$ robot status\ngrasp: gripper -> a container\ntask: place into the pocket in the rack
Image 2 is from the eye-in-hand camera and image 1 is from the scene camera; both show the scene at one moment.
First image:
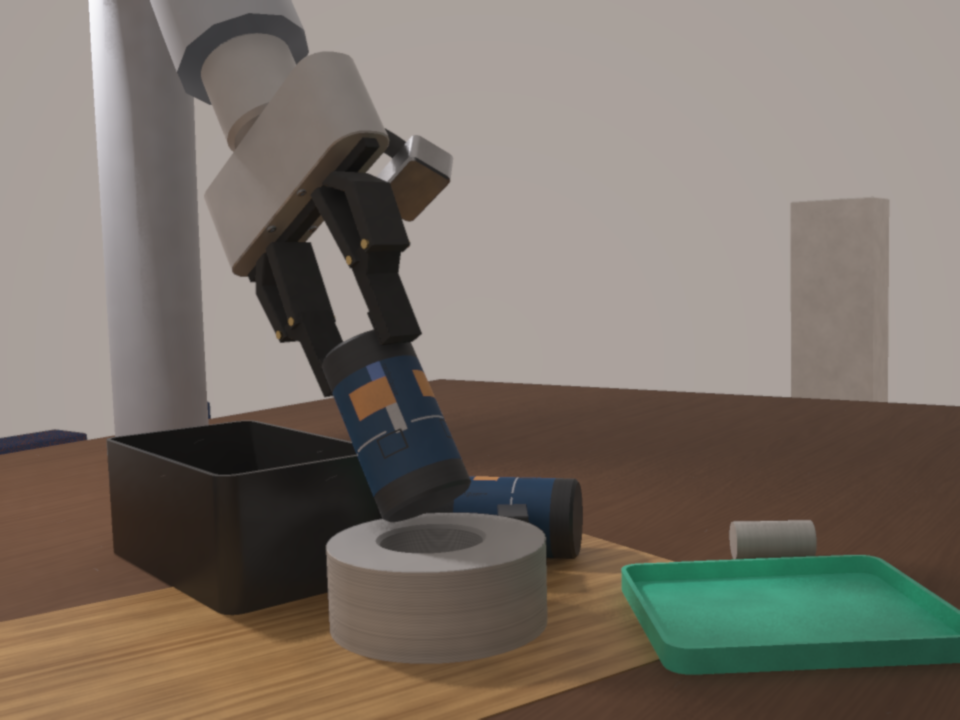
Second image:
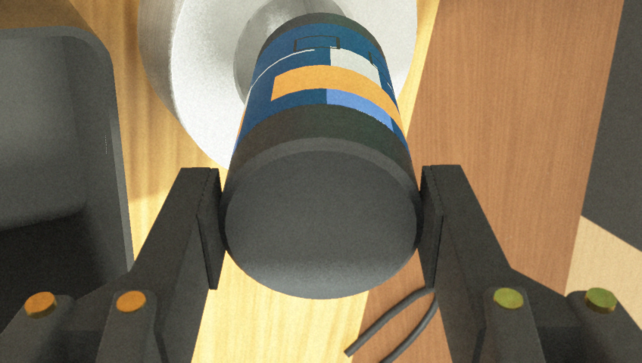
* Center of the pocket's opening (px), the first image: [431, 537]
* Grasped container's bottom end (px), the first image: [428, 503]
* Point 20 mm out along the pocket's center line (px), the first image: [429, 498]
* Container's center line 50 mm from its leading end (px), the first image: [391, 414]
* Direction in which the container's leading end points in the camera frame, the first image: [0.40, 0.87, -0.28]
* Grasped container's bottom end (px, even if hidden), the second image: [321, 76]
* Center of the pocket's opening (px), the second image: [299, 60]
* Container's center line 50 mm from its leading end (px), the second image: [321, 145]
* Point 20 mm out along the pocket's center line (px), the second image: [326, 77]
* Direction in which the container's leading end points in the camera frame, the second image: [0.00, -0.56, 0.83]
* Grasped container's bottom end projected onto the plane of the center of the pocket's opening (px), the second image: [298, 61]
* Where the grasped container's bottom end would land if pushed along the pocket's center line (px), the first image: [430, 537]

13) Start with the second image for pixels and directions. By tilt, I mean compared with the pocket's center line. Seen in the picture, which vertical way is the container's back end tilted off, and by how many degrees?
Down, 19°

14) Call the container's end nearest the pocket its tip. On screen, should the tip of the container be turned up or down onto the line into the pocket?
down

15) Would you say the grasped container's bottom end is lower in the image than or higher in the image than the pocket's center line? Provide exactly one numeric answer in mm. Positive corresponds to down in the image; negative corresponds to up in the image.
0.6

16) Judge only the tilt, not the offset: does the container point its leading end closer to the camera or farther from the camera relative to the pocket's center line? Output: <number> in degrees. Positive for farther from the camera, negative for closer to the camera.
25

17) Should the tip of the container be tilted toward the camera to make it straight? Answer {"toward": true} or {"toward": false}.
{"toward": true}
